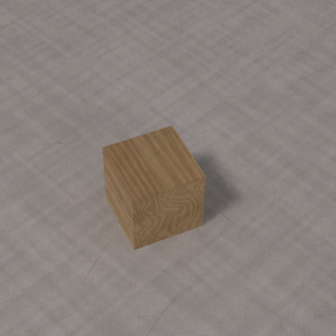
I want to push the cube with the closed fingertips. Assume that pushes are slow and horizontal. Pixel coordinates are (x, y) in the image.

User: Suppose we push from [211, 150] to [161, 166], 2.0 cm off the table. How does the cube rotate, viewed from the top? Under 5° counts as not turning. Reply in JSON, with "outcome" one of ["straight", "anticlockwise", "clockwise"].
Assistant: {"outcome": "anticlockwise"}
